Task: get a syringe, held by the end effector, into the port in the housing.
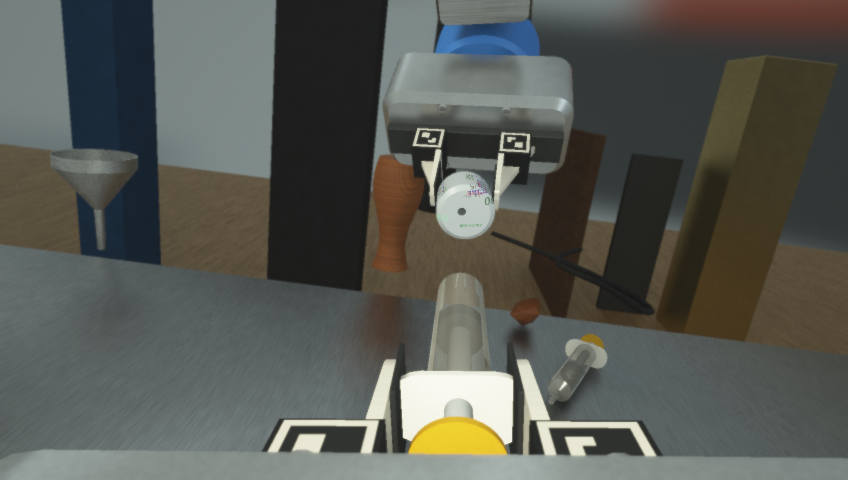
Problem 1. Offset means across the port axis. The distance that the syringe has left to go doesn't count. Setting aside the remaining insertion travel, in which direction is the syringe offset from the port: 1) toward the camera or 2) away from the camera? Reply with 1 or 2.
1

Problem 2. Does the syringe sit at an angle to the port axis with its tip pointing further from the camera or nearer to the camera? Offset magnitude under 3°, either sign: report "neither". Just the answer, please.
further

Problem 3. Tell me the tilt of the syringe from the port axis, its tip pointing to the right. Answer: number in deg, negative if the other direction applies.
+1

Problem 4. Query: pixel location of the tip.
[460, 276]

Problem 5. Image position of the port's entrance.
[461, 211]

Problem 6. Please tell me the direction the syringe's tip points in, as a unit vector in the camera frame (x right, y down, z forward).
[0.08, -0.27, 0.96]

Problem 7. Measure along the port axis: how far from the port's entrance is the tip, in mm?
68 mm

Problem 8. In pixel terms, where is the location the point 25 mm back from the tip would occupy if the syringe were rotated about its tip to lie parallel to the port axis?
[463, 316]

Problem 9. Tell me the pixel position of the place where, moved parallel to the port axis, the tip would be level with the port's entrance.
[456, 209]

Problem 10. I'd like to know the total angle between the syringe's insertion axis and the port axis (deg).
8
